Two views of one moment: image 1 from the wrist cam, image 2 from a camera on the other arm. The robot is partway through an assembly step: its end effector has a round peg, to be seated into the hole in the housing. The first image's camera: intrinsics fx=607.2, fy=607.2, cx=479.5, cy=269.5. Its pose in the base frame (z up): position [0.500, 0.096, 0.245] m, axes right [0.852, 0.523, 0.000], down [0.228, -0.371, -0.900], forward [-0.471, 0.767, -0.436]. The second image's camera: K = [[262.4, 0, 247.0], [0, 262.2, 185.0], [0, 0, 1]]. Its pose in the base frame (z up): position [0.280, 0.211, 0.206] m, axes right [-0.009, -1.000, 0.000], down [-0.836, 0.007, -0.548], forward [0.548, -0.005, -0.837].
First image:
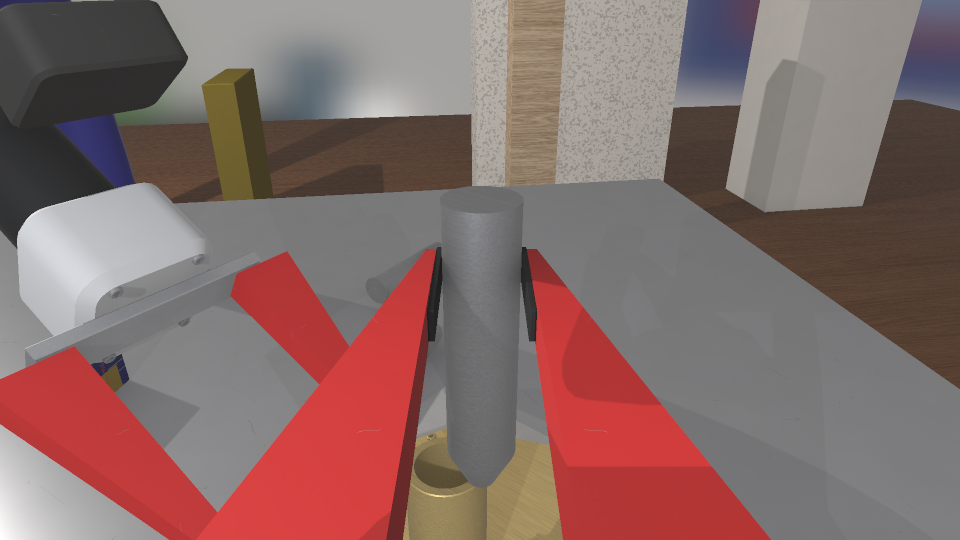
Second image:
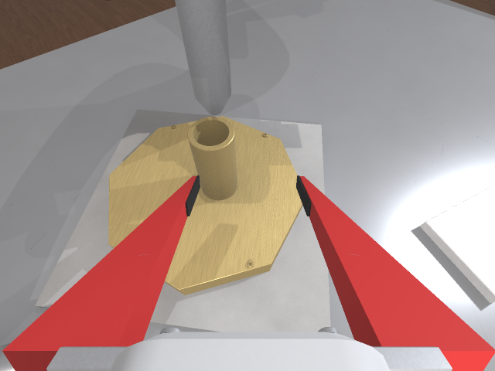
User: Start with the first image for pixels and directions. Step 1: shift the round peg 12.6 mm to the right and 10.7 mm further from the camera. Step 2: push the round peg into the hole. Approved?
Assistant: Not yet. That move goes the wrong way. Shift the round peg 12.6 mm to the left and 10.7 mm further from the camera. Then push it straight in.
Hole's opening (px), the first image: (445, 464)
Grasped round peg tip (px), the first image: (481, 477)
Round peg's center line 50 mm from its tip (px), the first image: (481, 356)
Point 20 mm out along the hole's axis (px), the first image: (444, 421)
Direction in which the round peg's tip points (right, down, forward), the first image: [0.00, 0.90, 0.44]
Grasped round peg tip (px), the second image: (215, 110)
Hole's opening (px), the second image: (211, 132)
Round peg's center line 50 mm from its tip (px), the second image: (204, 31)
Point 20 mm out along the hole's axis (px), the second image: (207, 107)
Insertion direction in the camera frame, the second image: [0.00, 0.55, 0.84]
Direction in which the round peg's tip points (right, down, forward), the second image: [0.00, 0.55, 0.84]
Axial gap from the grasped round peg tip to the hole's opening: 3.9 mm
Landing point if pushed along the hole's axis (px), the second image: (215, 114)
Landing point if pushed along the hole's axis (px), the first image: (481, 485)
